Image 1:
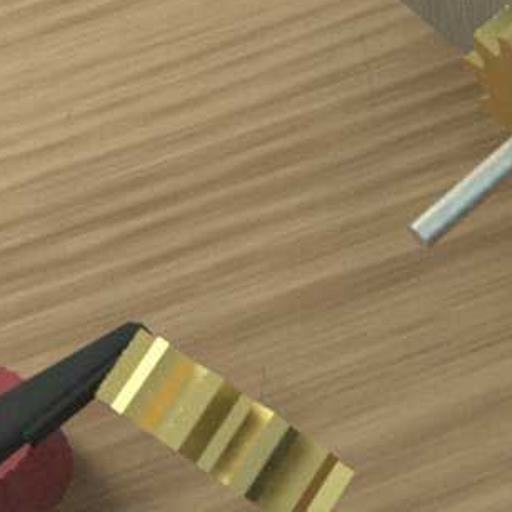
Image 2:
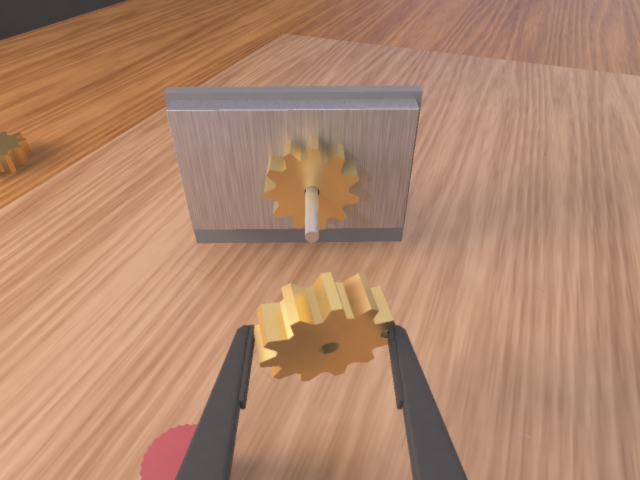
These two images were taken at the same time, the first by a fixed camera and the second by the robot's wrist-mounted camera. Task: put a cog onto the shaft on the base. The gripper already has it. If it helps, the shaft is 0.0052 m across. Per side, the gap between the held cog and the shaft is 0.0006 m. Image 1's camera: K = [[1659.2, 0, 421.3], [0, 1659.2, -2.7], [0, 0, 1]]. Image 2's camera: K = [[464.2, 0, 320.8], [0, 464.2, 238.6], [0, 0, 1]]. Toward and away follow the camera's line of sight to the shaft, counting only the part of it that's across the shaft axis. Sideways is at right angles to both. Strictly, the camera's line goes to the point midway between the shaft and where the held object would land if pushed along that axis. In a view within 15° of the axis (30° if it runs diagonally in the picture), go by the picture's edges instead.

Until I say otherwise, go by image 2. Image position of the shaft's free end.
[311, 236]
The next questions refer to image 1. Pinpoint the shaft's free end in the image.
[417, 238]
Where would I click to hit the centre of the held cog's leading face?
[247, 401]
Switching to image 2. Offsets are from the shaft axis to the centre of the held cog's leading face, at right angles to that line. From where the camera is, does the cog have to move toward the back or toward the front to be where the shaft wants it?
back
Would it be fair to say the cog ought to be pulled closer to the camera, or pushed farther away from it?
pushed
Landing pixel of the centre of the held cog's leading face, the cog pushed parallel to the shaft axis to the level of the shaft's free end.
[318, 234]
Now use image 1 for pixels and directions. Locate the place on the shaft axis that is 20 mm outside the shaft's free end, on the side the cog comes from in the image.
[326, 317]
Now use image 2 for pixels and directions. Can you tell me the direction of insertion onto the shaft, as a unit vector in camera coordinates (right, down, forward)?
[-0.01, -0.63, 0.77]
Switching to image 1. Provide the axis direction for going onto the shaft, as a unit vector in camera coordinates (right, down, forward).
[0.73, -0.59, 0.34]
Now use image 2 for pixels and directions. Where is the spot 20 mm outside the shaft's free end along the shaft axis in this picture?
[311, 274]
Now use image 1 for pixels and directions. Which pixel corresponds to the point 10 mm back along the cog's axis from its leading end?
[210, 457]
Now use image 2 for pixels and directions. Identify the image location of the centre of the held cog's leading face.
[319, 313]
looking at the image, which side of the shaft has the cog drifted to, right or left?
right
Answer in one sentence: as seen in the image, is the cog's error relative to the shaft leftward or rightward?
Its error is rightward.
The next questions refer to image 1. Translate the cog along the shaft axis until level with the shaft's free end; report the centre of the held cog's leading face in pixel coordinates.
[426, 244]
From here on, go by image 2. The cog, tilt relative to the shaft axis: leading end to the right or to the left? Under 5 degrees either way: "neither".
Left
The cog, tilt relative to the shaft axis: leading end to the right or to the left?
Left
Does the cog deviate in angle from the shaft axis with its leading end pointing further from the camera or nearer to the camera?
Nearer
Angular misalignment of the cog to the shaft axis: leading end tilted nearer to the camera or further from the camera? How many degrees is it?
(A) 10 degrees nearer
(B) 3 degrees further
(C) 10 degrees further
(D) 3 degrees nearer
A
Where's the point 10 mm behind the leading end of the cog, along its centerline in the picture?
[327, 342]
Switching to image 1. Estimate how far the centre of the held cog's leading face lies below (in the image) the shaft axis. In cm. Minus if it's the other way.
0.17
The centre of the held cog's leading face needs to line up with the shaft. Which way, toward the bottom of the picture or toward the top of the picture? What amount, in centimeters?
Up, 0.17 cm
